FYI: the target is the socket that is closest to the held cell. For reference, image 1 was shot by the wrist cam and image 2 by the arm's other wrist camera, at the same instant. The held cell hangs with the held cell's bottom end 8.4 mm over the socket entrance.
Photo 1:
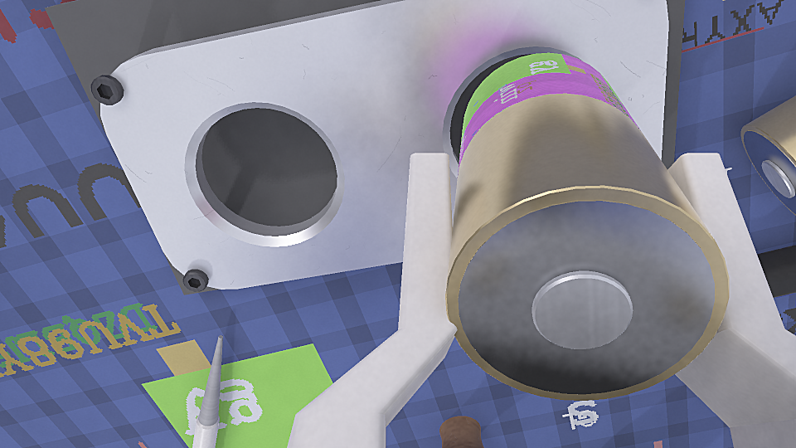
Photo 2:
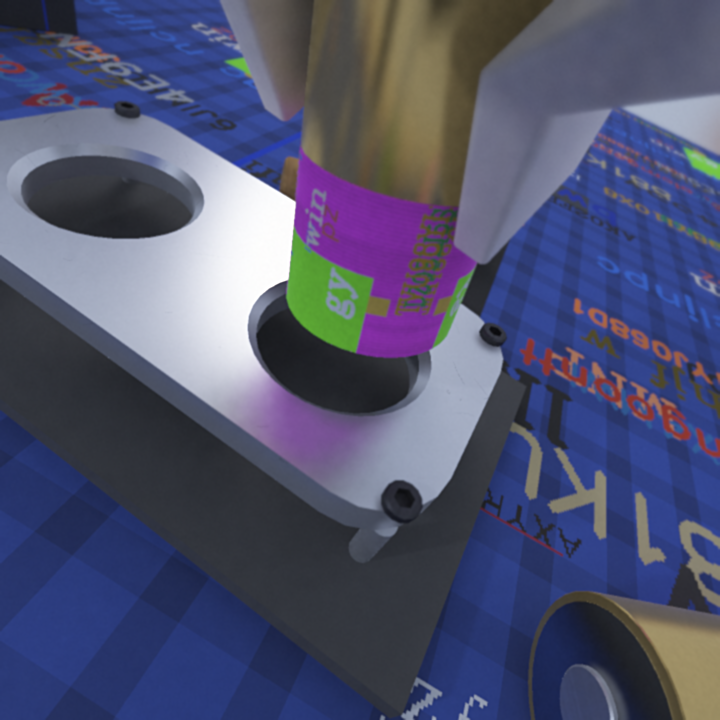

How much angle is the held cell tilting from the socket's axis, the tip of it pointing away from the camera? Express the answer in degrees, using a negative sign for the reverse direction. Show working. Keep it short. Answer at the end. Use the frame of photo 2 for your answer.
If it were straight, the held cell would be seen about 53° from end-on
It's seen about 57° from end-on
Its back end leans 57 - 53 = 4° away from the camera, so its tip points toward the camera
Answer: -4

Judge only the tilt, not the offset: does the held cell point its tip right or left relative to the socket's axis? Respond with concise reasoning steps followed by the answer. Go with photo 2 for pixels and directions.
Tip at (370, 303)
30 mm back along its center line: (408, 144)
If it were straight, that would be at (432, 157)
The difference has a component of 27.0 px left
At about 6.53 px/mm, that's 27.0 / 6.53 = 4.1 mm
Its back end leans asin(4.1 / 30) = 8° that way, so its tip points right
Answer: Right

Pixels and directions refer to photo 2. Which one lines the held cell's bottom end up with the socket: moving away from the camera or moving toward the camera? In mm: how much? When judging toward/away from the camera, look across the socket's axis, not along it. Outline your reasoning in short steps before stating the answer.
Photo 2: tip at (370, 303), socket at (343, 337)
Photo 1: tip at (538, 129), socket at (525, 132)
Let g be the gap along the axis, d the offset away from photo 2's camera, and s the offset to the right in photo 2
s ≈ 2.2 mm
In photo 2 it looks 8.2 mm out along the axis: 0.74 g + 0.67 d - 0.01 s = 8.2
In photo 1 it looks 1.0 mm out along the axis: 0.42 g - 0.9 d + 0.13 s = 1.0
Solving: g = 8.3 mm, d = 3.1 mm
Answer: Toward, 3.1 mm
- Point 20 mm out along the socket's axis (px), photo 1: (546, 167)
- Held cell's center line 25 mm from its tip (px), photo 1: (550, 179)
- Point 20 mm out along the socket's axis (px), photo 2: (375, 258)
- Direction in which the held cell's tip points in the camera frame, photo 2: [-0.19, 0.73, 0.65]
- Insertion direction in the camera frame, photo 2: [-0.30, 0.65, 0.70]
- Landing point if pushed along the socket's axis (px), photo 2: (357, 332)
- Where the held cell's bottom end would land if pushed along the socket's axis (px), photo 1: (530, 116)

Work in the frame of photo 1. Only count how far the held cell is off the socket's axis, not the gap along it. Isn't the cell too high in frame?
Yes

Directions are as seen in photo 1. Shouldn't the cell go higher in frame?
No
